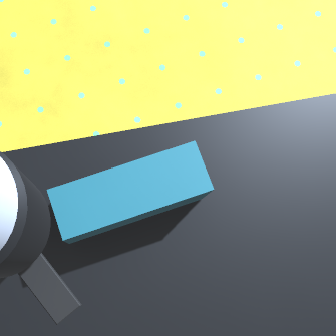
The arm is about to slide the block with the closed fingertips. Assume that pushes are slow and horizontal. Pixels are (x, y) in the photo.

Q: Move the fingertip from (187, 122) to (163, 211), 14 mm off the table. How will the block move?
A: It slides, and turns clockwise by about 45° (seen from above).
